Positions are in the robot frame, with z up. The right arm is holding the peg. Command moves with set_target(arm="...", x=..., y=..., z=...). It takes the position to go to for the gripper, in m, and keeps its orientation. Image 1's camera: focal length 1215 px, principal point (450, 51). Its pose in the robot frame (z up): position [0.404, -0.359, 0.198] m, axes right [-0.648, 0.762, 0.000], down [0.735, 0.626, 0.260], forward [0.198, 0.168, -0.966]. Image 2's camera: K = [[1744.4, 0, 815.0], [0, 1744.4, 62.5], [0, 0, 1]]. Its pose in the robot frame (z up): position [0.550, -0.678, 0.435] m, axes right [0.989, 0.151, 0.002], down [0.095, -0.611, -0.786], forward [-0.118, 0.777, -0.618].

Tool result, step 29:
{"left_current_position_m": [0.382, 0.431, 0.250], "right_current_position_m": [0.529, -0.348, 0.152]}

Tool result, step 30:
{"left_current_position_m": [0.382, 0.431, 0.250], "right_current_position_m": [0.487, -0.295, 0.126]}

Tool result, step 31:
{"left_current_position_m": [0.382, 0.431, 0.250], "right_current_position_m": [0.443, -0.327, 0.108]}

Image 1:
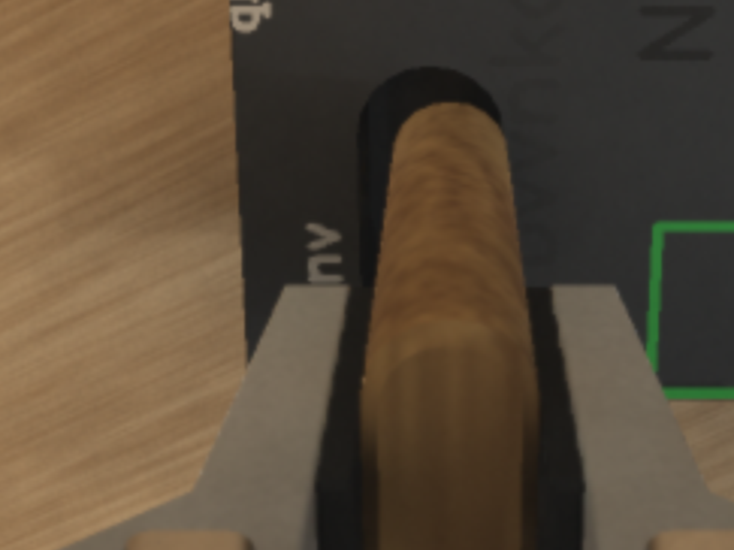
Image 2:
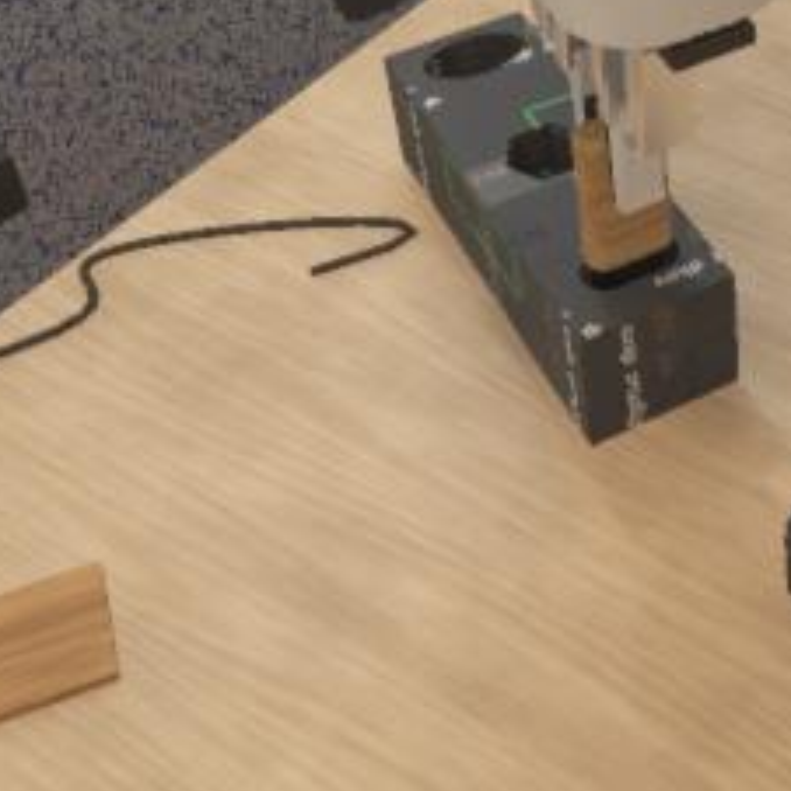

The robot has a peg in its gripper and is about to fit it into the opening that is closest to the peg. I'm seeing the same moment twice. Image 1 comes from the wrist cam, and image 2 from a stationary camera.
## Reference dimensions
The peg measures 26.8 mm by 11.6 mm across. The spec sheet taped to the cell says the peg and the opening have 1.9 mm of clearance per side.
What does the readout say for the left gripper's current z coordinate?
0.250

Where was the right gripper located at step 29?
[0.529, -0.348, 0.152]

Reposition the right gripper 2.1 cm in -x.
set_target(arm="right", x=0.422, y=-0.327, z=0.108)
